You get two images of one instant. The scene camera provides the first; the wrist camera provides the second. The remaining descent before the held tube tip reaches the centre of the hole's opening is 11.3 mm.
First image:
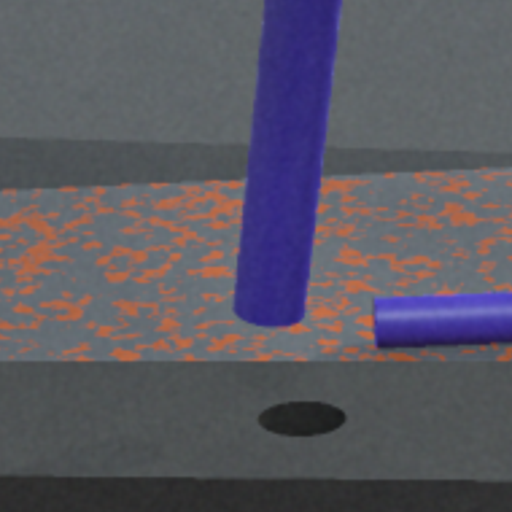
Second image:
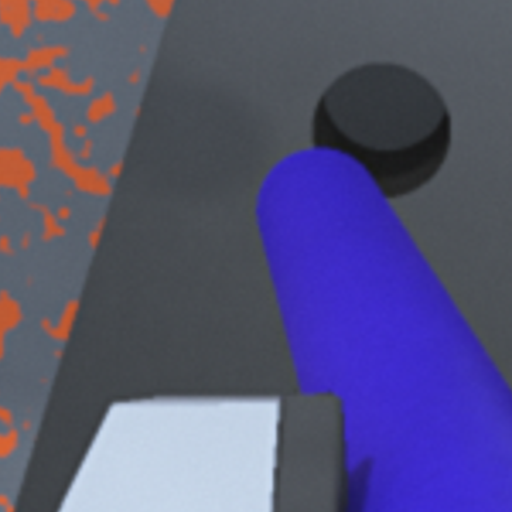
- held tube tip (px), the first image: (268, 310)
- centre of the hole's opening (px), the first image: (302, 418)
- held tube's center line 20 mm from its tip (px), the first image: (287, 138)
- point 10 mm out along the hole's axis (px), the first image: (299, 331)
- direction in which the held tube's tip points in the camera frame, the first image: [-0.06, 0.90, 0.44]
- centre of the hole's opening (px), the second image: (381, 131)
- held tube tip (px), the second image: (318, 209)
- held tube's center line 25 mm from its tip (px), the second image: (355, 293)
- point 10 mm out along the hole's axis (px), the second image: (377, 168)
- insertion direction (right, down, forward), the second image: [0.01, -0.25, 0.97]
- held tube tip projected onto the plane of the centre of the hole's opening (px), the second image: (328, 164)
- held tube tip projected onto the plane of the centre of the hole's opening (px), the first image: (272, 408)
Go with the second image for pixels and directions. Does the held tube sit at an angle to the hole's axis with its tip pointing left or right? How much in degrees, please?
8° left
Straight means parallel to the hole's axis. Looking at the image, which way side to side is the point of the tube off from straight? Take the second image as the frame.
Left
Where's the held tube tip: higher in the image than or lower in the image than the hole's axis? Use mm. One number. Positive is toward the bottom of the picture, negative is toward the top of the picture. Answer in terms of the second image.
+2.3
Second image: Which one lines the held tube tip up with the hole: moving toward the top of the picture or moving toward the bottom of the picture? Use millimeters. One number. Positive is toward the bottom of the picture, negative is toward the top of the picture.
-2.3
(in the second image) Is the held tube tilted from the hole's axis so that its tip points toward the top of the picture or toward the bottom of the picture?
down
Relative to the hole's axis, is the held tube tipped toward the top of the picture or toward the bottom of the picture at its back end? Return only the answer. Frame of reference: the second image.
up
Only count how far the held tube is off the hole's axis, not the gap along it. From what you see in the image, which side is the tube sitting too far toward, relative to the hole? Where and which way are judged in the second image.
The left
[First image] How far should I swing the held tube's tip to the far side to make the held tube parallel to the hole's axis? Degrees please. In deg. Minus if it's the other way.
-6
